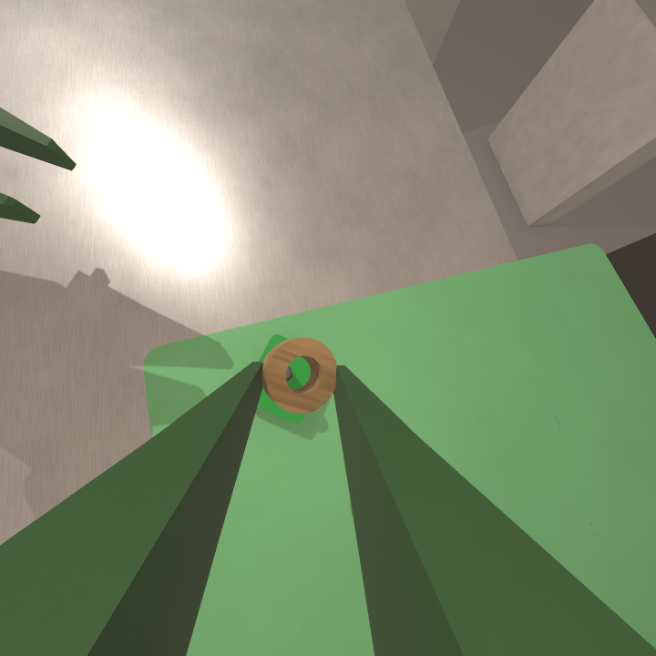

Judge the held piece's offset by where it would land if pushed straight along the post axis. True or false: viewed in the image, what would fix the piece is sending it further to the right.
False

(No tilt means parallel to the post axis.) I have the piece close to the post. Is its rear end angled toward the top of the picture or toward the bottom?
Bottom

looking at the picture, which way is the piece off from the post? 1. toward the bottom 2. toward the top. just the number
1

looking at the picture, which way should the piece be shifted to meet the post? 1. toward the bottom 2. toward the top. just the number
2

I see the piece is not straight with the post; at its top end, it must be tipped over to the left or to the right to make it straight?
It must be tipped to the left.

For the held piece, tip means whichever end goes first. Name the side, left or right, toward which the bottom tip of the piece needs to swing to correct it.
right

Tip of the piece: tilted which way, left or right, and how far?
17° to the left
